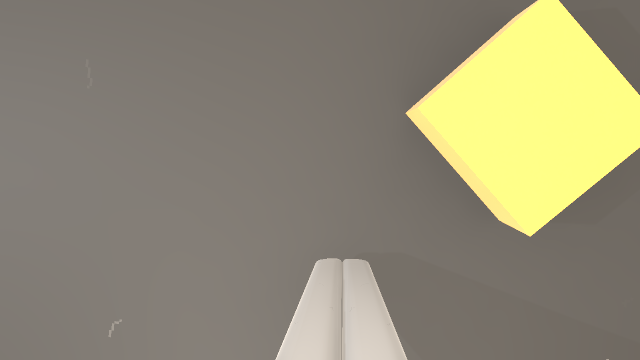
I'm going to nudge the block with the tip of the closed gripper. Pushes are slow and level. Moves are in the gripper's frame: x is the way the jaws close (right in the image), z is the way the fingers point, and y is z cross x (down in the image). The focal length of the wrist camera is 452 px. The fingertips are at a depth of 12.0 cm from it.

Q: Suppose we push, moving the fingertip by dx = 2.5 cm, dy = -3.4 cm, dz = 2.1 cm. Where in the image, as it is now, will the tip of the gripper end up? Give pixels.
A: (438, 113)

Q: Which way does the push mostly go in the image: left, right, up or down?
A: up

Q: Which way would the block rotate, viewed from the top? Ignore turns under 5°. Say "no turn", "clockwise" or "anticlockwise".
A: clockwise

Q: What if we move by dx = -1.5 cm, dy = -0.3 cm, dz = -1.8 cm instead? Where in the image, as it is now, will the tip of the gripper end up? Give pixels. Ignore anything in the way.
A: (279, 315)

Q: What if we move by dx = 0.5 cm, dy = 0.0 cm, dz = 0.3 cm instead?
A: (360, 257)
